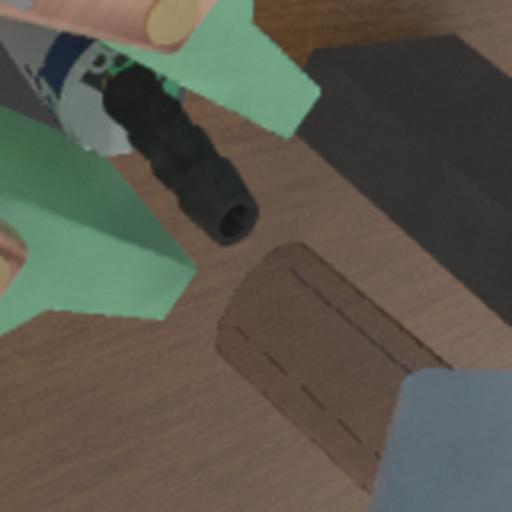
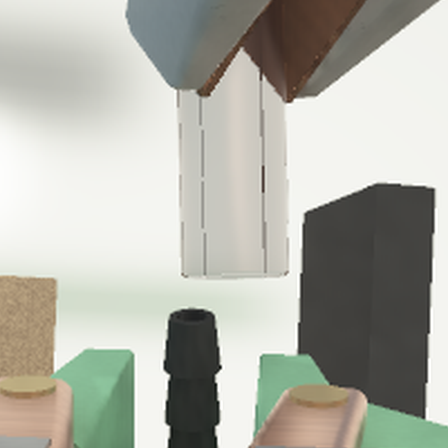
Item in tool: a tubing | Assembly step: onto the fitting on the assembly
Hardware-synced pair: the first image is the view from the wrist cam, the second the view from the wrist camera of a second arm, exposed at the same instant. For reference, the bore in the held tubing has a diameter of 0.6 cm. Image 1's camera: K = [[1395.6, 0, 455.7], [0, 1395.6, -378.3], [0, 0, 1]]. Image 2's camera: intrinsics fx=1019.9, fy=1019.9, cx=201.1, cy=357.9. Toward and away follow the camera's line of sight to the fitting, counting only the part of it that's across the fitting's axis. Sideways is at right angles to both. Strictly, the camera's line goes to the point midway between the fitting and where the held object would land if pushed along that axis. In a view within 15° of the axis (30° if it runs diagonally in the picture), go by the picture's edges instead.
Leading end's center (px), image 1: (261, 297)
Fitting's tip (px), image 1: (235, 221)
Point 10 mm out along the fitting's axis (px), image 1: (294, 293)
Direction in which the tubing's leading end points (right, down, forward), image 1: [-0.77, -0.37, 0.52]
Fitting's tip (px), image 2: (192, 316)
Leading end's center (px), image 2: (235, 277)
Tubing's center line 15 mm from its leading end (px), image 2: (231, 121)
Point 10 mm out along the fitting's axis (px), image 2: (191, 211)
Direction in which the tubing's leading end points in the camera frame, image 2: [0.02, 1.00, 0.03]
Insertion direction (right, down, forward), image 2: [0.00, 0.92, 0.39]
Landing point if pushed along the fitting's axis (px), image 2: (234, 299)
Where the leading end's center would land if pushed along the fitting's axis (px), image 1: (248, 280)
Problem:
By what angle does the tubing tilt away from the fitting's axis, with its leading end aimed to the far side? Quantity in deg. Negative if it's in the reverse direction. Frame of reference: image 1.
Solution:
-19.2
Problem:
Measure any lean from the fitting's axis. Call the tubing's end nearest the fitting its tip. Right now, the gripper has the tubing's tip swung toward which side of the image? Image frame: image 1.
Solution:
Left
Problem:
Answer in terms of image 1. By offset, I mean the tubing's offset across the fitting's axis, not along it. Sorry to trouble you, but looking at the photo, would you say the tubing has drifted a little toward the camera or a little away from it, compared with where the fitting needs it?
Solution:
away
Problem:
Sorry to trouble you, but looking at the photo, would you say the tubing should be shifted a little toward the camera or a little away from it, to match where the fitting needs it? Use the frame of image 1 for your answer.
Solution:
toward
